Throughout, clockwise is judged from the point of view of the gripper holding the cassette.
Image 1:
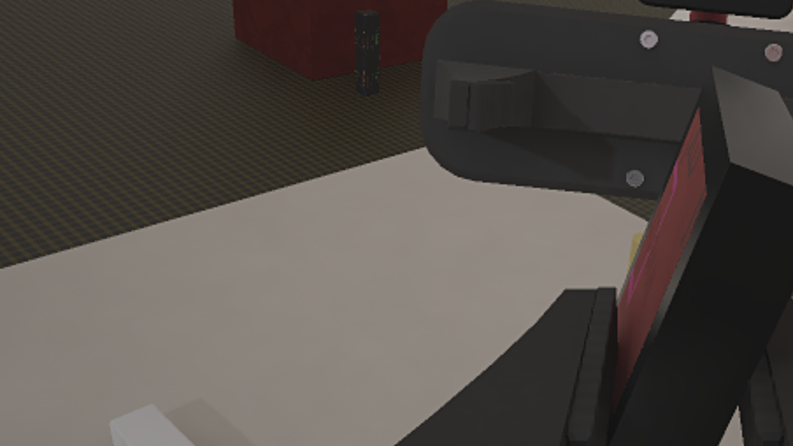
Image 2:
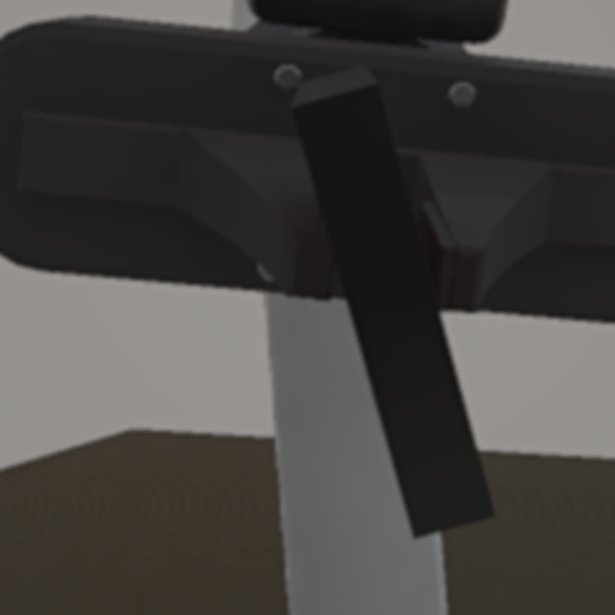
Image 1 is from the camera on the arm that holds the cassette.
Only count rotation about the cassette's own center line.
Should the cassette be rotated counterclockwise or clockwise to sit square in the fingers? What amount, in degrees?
Counterclockwise, 21.2 degrees
